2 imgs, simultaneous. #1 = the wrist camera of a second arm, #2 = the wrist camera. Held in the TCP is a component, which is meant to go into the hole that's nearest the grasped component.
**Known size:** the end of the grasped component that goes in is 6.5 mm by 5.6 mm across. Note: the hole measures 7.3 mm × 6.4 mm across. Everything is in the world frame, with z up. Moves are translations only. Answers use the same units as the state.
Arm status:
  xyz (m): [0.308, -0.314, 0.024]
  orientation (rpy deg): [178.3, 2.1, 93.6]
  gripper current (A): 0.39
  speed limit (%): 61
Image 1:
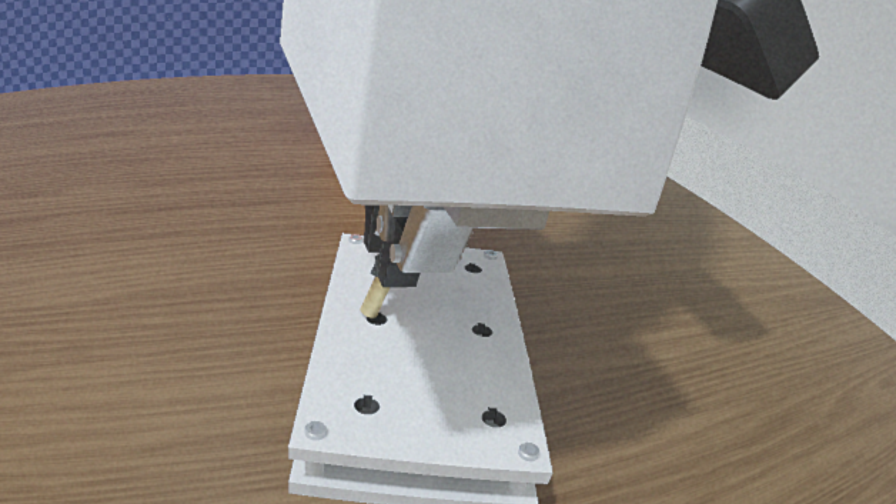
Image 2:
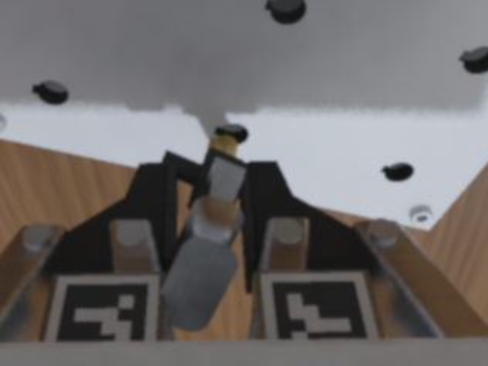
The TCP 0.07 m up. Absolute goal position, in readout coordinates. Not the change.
[0.308, -0.314, 0.094]

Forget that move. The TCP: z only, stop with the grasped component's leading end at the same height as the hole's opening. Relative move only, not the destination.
[0.000, 0.000, -0.001]

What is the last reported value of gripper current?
0.39 A
